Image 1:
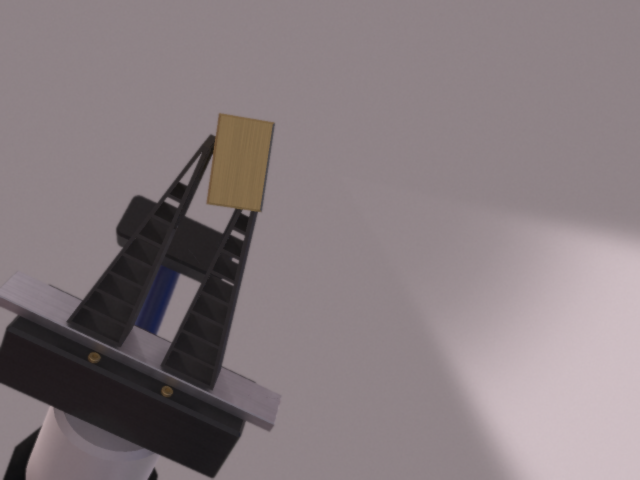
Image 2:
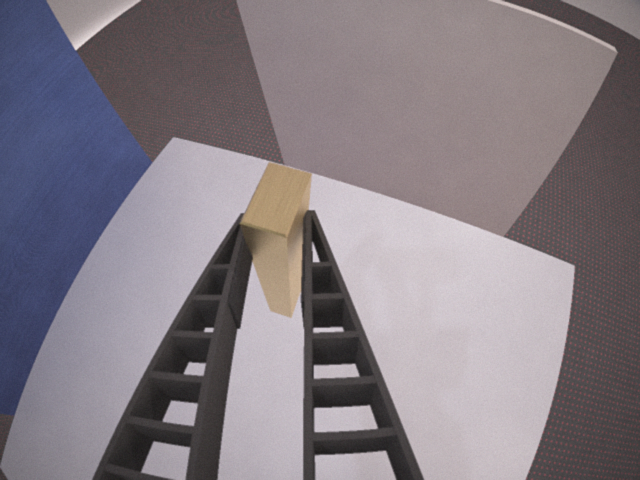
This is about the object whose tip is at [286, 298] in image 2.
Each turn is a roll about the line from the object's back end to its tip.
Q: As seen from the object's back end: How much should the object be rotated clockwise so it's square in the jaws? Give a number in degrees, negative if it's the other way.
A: -18.5
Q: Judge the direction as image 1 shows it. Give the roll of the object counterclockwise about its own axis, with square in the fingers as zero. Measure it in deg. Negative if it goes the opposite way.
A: 18.5
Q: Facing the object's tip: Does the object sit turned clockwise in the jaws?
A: no
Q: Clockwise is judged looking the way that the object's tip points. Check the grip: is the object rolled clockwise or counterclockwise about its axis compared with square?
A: clockwise
